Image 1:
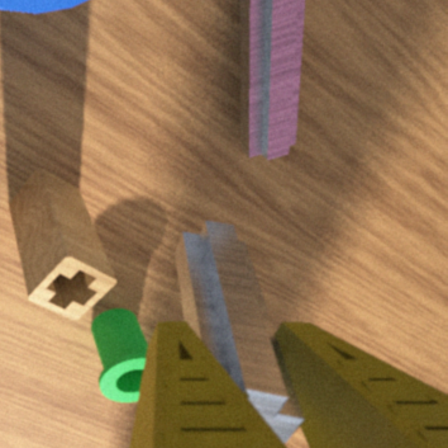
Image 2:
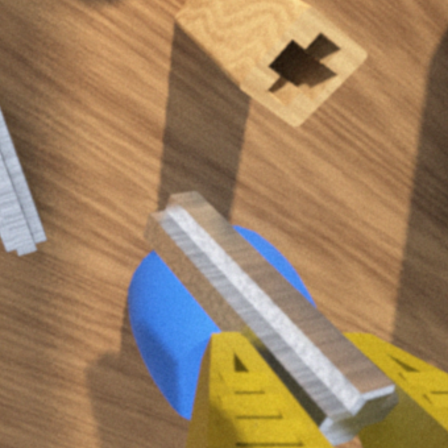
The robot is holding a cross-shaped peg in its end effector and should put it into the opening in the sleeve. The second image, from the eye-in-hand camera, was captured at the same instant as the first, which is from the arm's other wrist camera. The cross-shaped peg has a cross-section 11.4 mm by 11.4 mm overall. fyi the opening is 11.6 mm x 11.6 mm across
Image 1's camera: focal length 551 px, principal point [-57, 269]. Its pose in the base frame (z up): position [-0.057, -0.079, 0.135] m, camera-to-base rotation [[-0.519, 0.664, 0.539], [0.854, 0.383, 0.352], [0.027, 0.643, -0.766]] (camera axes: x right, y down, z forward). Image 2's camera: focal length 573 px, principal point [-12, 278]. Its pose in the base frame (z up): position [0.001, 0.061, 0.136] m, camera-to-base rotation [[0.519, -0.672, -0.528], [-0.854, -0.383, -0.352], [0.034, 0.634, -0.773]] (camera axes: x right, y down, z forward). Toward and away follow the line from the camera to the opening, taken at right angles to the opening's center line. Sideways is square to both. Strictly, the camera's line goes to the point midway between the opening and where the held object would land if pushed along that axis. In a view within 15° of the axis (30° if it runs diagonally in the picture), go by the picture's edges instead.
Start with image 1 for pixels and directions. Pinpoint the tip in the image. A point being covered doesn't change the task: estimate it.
[208, 246]

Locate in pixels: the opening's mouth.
[71, 290]

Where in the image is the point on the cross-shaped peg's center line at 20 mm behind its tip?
[224, 311]

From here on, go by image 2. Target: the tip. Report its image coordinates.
[172, 218]

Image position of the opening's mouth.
[302, 70]

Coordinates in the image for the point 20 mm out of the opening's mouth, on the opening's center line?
[366, 120]

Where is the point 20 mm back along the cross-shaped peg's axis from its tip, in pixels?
[241, 293]

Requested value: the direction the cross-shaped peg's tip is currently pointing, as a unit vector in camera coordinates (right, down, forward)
[-0.31, -0.65, 0.70]

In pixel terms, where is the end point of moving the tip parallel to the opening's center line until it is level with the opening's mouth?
[155, 184]

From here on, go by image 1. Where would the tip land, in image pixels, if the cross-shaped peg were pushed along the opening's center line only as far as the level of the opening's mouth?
[186, 212]

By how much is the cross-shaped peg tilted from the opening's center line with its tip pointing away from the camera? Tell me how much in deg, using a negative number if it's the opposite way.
+11

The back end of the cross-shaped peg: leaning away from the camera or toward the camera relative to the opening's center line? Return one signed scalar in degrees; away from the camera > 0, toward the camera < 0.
-11

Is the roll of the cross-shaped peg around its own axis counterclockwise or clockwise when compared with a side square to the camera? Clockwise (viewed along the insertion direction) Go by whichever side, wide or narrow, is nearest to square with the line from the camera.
Clockwise

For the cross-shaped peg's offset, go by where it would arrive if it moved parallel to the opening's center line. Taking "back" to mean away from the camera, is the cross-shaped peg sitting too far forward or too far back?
too far forward

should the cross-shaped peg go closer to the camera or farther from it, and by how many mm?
farther from the camera, 8.3 mm

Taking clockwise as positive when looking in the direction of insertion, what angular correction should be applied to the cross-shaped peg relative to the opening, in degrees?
29°

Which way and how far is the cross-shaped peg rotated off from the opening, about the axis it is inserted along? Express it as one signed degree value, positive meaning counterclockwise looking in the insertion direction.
+29°

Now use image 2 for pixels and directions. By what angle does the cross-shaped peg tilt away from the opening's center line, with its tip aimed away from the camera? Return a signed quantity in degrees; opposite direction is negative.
-14

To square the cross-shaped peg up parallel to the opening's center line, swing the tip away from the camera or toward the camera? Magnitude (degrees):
14 degrees away
